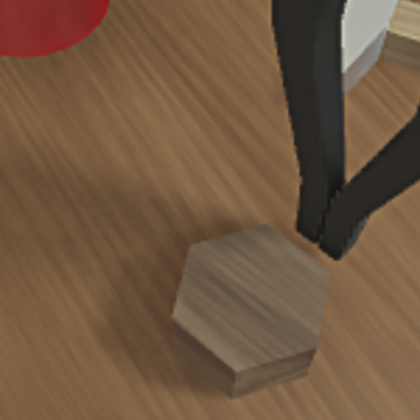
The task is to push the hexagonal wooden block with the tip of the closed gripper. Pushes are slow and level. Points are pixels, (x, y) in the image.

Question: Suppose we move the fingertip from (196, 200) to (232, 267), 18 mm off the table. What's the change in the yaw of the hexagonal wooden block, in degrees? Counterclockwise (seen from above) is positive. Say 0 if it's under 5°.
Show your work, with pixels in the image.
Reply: In the image, it goes mostly down.
The center of mass is at (249, 312). Projected to the push's height, it's at (250, 305).
The push's line passes through the center of mass.
Pushing down, through the center of mass, slides it with almost no turn.
Answer: 0
